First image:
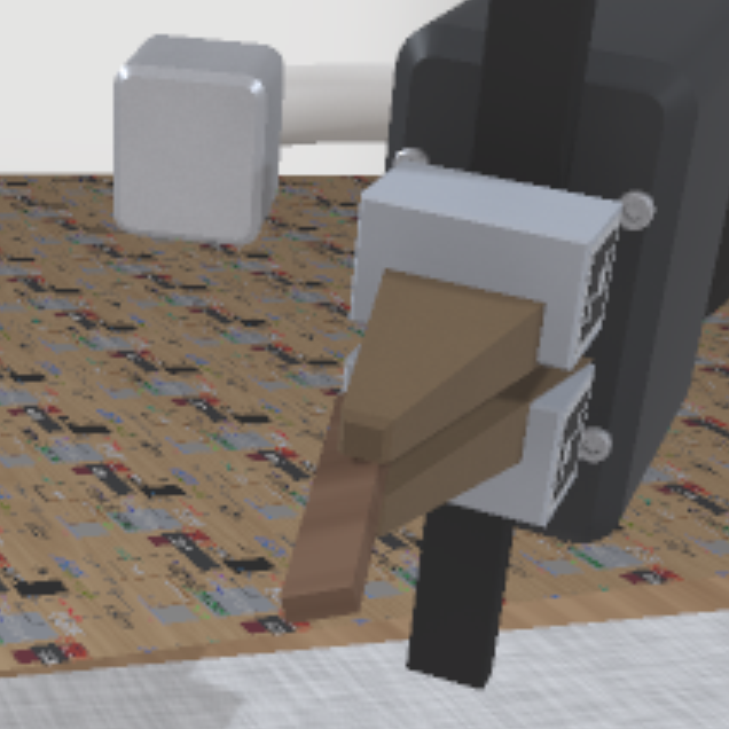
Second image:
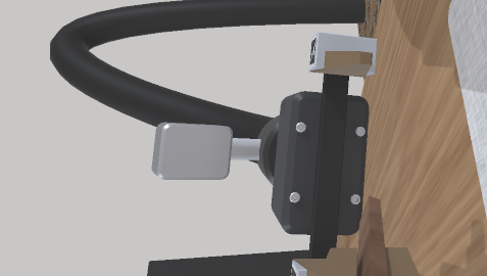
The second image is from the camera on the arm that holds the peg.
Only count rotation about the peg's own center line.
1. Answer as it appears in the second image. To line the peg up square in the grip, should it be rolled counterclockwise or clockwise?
Counterclockwise
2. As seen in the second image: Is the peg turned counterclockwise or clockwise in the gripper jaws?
Clockwise
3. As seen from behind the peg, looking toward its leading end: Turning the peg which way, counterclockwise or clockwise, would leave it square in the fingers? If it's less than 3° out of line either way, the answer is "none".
Counterclockwise
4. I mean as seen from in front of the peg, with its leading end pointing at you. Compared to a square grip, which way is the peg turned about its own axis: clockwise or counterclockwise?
Counterclockwise
